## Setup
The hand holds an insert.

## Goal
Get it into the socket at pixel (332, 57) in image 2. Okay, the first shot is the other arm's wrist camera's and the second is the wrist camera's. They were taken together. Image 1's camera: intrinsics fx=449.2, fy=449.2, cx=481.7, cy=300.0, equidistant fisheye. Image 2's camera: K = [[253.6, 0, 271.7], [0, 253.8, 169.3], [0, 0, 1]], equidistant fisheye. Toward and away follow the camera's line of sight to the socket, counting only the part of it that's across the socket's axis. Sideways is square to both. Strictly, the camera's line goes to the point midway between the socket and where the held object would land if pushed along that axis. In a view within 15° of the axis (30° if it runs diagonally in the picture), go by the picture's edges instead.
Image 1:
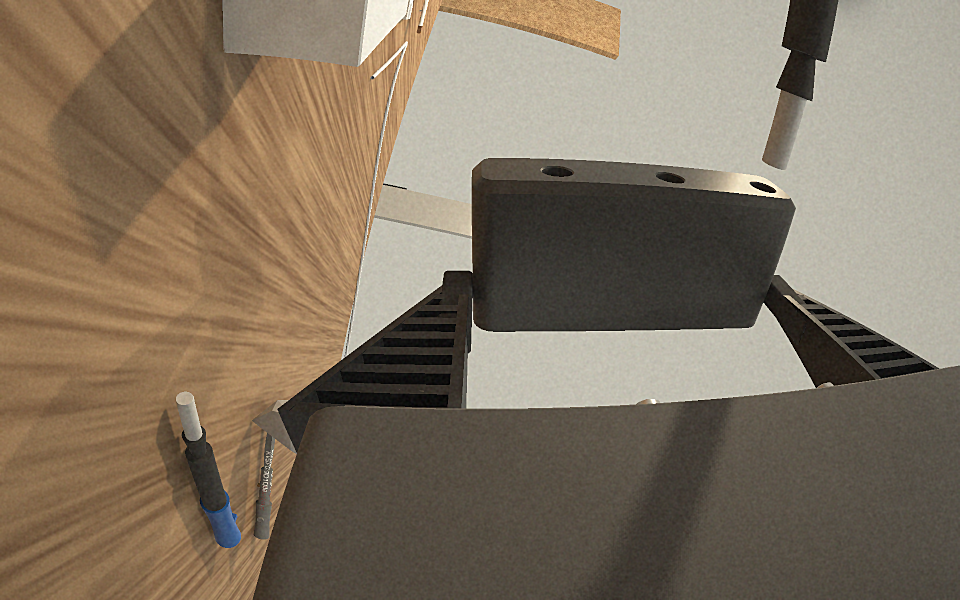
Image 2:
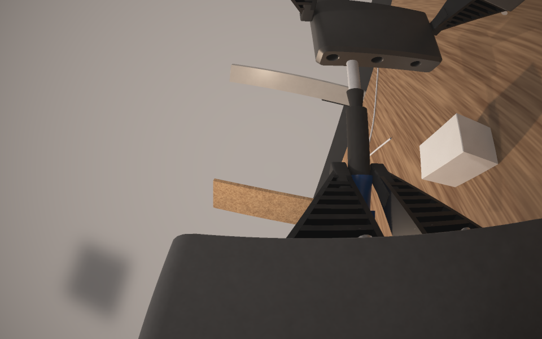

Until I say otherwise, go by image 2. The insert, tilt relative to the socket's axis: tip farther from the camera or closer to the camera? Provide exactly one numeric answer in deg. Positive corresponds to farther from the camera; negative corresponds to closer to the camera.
2.4
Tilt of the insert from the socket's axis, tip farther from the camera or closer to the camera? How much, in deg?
2.4° farther
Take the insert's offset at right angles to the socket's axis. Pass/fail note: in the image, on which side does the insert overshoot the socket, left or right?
Right
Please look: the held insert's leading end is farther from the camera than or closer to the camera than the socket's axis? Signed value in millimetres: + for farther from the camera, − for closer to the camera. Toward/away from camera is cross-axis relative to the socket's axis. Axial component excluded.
-8.4
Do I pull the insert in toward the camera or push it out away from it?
Push it out away from the camera, 8.4 mm.
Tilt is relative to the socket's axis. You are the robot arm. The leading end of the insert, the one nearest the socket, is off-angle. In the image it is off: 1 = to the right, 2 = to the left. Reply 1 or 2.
1
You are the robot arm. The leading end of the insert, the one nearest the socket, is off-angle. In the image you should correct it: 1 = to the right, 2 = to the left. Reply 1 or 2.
2
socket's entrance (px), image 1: x=763, y=187
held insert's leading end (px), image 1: x=773, y=164
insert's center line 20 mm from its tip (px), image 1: x=796, y=83
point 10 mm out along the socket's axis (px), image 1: x=771, y=151
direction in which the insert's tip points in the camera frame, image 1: [-0.08, 0.80, 0.59]
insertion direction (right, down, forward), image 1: [0.00, 0.81, 0.58]
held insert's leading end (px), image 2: x=352, y=62
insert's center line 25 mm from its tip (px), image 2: x=356, y=105
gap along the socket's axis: 9.7 mm
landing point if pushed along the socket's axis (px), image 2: x=349, y=47
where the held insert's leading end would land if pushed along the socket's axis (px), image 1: x=764, y=202
